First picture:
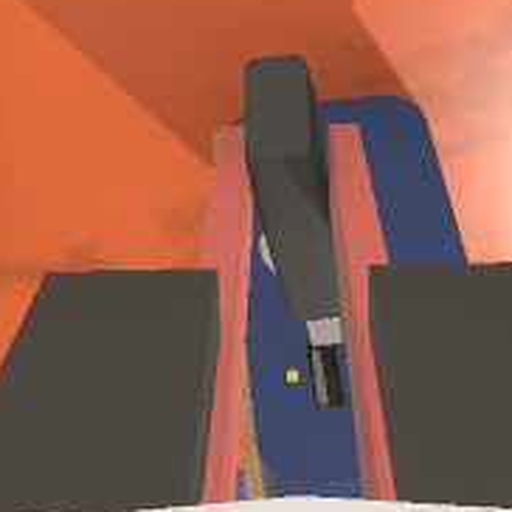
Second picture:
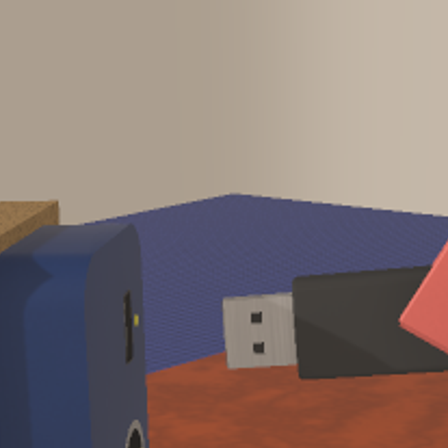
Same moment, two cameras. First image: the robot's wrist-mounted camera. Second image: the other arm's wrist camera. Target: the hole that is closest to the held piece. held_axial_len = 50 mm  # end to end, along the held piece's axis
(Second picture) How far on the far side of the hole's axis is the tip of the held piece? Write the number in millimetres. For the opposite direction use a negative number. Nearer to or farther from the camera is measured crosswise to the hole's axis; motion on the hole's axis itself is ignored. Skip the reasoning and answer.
-0.6

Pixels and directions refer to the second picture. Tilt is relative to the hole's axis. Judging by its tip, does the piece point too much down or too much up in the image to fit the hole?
down

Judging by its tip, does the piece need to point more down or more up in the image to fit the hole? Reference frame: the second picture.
up

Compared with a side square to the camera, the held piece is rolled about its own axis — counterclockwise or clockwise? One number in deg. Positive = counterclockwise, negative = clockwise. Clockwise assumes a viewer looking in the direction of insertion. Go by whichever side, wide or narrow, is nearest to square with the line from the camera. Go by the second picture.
9

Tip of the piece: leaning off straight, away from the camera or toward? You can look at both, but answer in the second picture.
Toward

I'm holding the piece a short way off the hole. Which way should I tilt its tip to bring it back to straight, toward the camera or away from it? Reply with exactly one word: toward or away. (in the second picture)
away

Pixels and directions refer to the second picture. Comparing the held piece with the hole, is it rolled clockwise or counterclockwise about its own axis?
Clockwise
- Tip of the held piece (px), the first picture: [325, 308]
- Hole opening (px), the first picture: [324, 372]
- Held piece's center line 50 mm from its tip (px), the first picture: [275, 104]
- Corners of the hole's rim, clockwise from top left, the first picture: [304, 341], [334, 337], [345, 406], [315, 410]
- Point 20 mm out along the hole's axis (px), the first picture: [320, 303]
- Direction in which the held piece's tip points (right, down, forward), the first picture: [0.16, 0.69, 0.71]
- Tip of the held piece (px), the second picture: [225, 333]
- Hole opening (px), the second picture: [128, 327]
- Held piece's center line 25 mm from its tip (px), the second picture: [374, 322]
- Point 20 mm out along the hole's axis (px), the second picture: [240, 329]
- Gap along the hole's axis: 17.4 mm
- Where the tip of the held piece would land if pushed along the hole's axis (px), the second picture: [127, 331]
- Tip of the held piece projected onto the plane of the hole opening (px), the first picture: [329, 369]
